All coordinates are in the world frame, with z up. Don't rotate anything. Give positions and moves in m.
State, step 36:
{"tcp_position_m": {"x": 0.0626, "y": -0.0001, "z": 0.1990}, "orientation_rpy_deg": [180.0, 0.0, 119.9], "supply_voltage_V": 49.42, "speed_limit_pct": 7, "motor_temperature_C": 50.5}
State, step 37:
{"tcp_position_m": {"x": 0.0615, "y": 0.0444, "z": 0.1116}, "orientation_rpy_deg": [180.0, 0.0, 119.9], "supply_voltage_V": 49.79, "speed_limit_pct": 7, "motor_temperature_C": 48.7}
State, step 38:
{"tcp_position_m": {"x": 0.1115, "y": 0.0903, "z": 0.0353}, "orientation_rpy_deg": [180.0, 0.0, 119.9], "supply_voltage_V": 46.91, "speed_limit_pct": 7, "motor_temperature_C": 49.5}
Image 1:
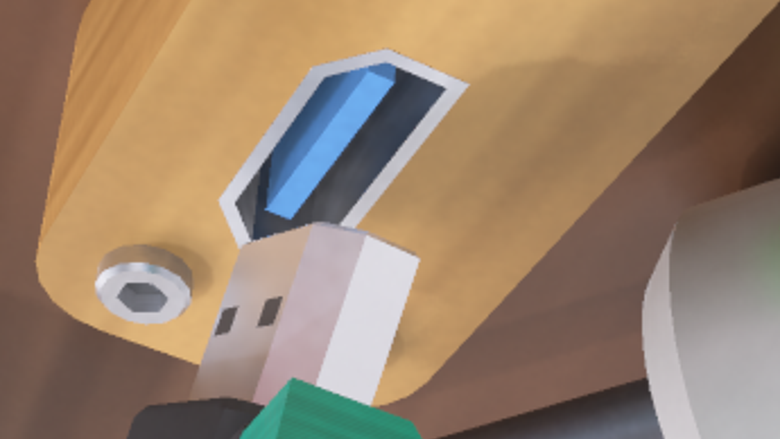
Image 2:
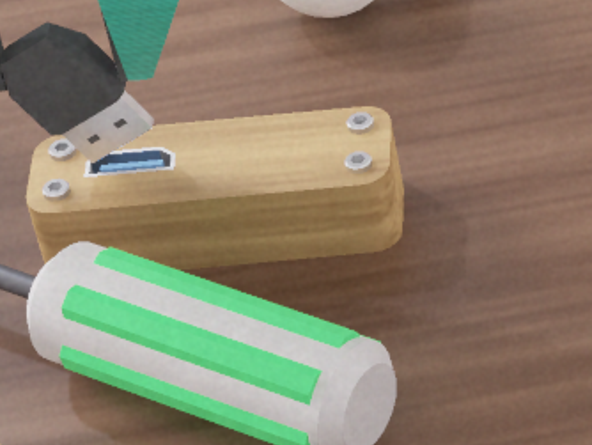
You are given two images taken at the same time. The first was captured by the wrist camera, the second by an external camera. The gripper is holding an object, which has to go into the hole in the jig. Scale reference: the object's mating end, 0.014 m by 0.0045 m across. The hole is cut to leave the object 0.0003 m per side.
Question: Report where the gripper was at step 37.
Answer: {"x": 0.0615, "y": 0.0444, "z": 0.1116}
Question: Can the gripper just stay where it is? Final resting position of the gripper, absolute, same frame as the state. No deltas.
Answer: {"x": 0.1115, "y": 0.0903, "z": 0.0353}
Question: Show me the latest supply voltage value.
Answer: 46.91 V
